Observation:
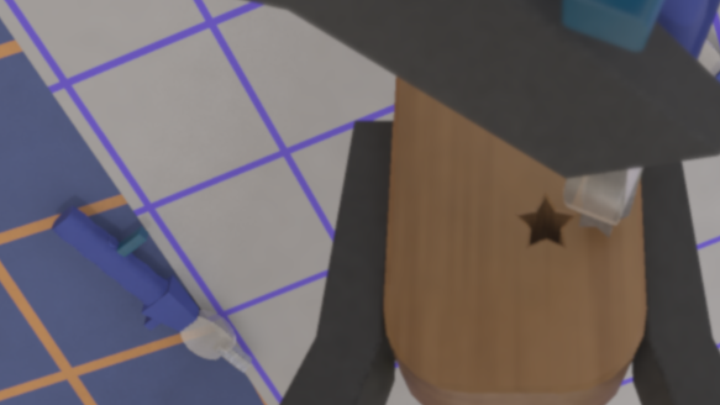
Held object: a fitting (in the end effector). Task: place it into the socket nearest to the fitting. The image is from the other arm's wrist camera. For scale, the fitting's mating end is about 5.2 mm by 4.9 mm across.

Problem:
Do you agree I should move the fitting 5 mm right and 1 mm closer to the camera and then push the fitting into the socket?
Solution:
Not yet. That move goes the wrong way. Roll the fitting 22 degrees counterclockwise, as seen from its rear end. Shift the fitting 5 mm left and 1 mm closer to the camera. Then guide it straight in.
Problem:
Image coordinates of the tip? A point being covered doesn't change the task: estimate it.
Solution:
(601,214)
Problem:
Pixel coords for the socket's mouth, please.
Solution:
(545,222)
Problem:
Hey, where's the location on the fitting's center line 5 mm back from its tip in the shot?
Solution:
(606,194)
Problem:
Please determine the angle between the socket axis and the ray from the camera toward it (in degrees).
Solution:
22
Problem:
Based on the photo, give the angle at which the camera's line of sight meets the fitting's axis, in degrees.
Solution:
23
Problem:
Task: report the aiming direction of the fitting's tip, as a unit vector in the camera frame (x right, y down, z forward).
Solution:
[-0.02, 0.39, 0.92]
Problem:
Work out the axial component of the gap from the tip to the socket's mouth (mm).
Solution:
2
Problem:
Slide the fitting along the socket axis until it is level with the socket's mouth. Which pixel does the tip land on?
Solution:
(600,222)
